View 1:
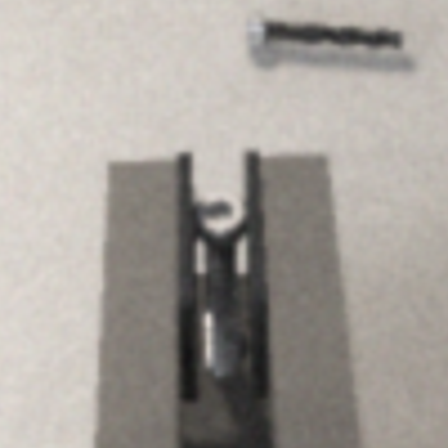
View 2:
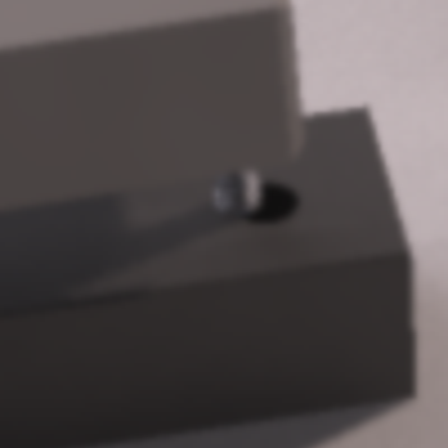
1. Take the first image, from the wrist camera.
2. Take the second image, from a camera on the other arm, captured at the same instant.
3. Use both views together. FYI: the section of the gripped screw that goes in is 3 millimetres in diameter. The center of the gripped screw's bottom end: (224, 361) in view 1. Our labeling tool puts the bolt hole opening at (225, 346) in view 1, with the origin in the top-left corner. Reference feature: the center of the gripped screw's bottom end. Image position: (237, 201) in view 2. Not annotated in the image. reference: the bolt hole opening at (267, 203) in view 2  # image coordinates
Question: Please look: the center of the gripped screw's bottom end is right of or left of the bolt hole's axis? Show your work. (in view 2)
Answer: Tip at (237, 201), bolt hole at (267, 203)
Gap along the axis ≈ 0.4 mm
Pushed straight in, it lands at (238, 206)
Its miss has a component of 29.0 px left
Scale that way ≈ 14.59 px/mm
Offset = 29.0 / 14.59 = 2.0 mm
=> Left

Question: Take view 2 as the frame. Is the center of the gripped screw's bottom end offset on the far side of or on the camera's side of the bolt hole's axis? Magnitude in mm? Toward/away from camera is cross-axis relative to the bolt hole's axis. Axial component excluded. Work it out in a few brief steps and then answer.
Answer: View 2: tip at (237, 201), bolt hole at (267, 203)
View 1: tip at (224, 361), bolt hole at (225, 346)
Let g be the gap along the axis, d the offset away from view 2's camera, and s the offset to the right in view 2
s ≈ -2.0 mm
In view 2 it looks 0.3 mm out along the axis: 0.76 g + 0.65 d + 0.01 s = 0.3
In view 1 it looks -0.1 mm across the axis (right is positive): -0.99 d + 0.1 s = -0.1
Solving: g = 0.5 mm, d = -0.1 mm
=> 0.1 mm to the camera's side
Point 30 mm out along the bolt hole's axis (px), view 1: (215, 106)
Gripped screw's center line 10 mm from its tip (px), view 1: (222, 288)
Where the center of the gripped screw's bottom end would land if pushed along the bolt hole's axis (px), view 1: (224, 364)

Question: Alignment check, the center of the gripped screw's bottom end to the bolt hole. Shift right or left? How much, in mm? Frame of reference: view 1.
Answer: 0.1 mm right
